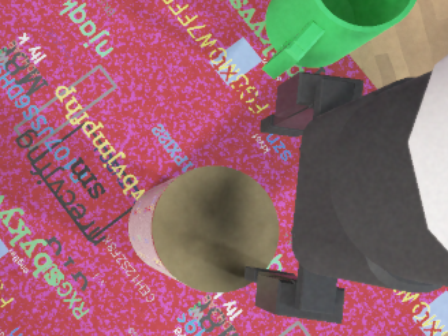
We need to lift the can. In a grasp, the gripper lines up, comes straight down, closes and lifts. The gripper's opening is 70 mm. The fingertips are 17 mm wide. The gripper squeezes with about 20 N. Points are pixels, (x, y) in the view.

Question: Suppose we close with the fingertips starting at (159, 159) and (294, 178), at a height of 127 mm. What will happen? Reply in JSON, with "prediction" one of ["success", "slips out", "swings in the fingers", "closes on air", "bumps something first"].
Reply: {"prediction": "closes on air"}
